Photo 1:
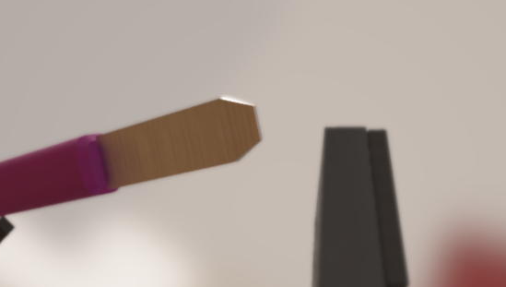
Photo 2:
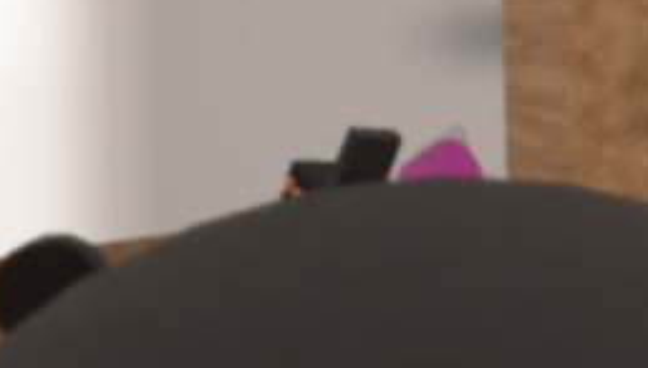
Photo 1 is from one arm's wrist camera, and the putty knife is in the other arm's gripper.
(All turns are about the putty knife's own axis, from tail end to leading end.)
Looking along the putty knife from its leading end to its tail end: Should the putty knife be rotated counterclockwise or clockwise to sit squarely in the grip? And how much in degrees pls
32° counterclockwise
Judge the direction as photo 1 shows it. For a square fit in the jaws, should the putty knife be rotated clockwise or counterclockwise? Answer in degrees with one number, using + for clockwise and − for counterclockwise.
-32
